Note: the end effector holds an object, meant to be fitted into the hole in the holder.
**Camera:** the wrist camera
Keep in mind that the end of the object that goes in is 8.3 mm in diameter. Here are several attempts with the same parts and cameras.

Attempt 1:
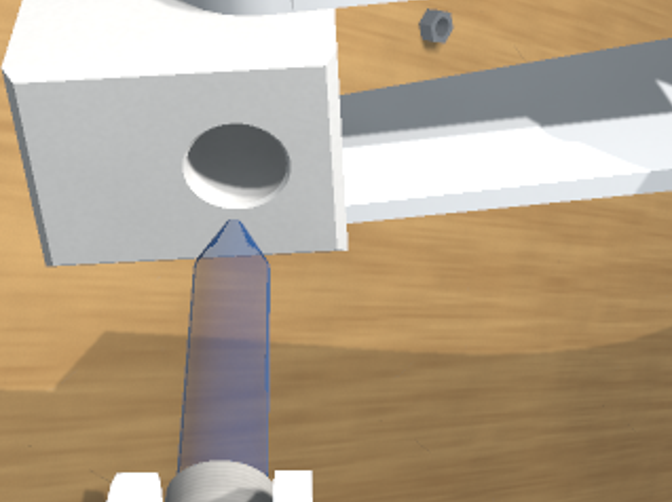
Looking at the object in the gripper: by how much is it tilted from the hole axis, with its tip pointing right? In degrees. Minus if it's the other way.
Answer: 0
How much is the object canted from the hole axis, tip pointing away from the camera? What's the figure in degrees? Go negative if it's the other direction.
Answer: 0
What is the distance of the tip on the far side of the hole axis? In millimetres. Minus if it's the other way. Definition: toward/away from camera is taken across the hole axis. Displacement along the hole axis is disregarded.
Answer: 0.0

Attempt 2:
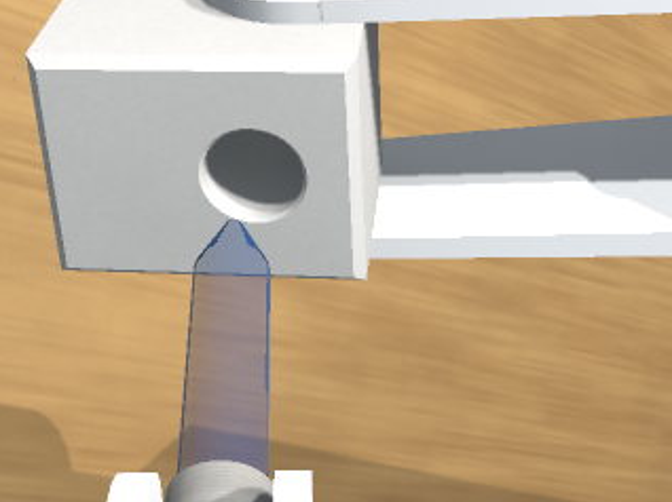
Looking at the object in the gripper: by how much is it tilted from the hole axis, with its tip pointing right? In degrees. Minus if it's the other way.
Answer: -9
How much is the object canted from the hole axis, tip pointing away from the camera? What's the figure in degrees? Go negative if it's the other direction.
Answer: -4
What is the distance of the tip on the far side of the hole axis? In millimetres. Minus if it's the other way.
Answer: 2.0

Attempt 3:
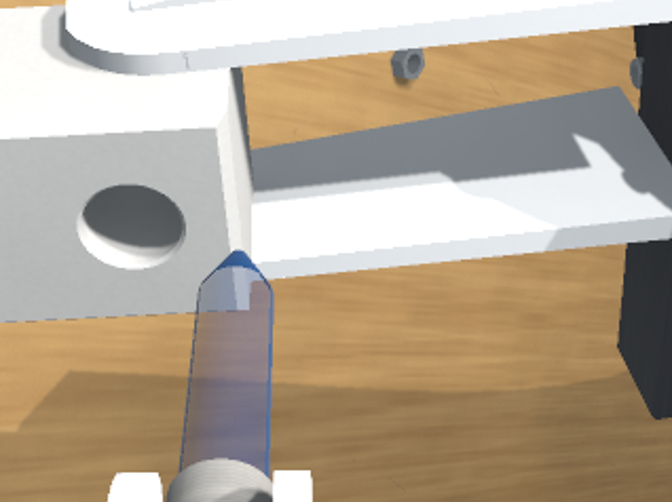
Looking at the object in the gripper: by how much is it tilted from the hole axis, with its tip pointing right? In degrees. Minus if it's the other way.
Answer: 1
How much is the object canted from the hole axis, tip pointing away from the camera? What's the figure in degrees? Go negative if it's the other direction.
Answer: 5
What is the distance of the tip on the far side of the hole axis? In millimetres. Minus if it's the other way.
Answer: -2.4

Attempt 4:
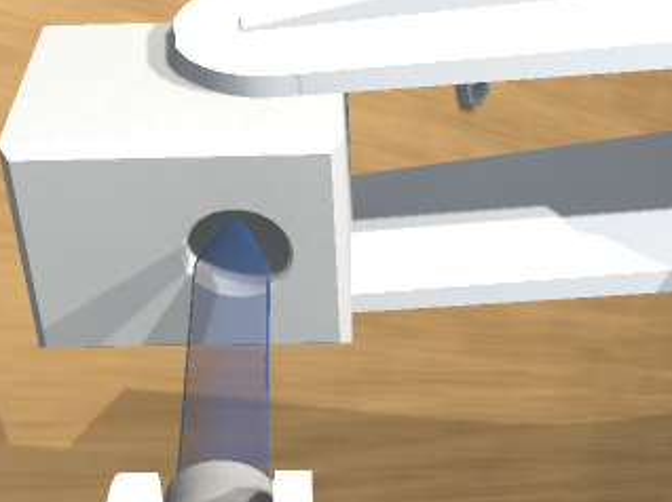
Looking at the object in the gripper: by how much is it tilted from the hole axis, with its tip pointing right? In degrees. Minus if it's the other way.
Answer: -3
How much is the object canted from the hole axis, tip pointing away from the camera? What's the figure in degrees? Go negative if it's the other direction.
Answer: -2
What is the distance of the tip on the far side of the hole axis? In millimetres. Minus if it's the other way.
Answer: -4.7

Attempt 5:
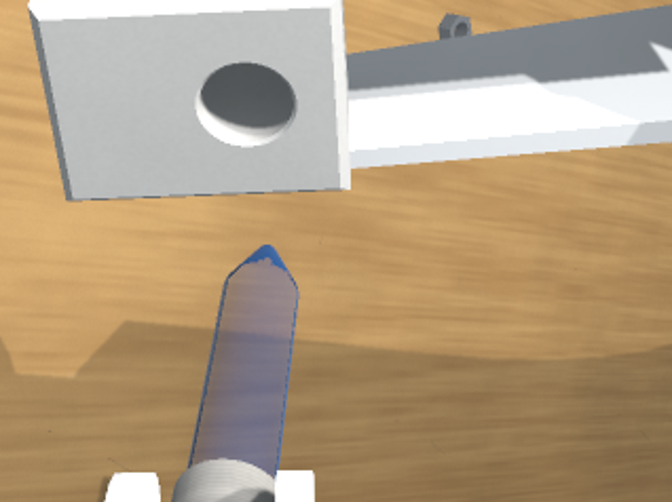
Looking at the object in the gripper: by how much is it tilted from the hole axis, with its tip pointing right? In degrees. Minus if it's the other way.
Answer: 4
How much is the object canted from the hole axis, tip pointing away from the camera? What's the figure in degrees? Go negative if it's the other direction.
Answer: 4
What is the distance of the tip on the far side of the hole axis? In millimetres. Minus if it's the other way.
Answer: 3.9

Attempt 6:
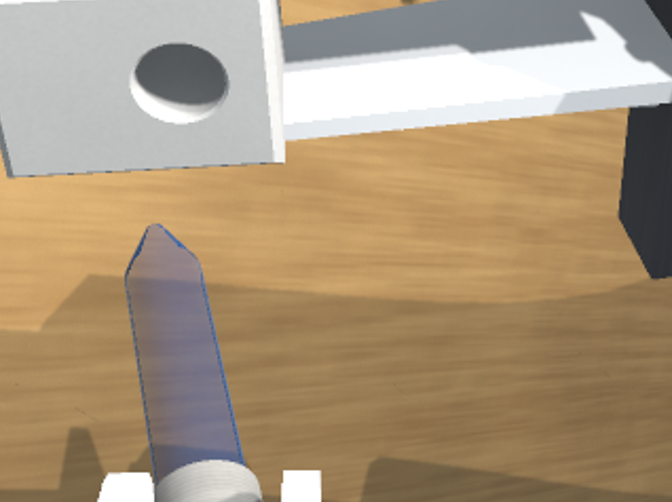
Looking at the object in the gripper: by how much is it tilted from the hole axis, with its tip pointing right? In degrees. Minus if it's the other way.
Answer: -11
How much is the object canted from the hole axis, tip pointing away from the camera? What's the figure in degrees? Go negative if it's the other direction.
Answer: 3
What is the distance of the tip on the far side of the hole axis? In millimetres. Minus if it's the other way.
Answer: -0.7
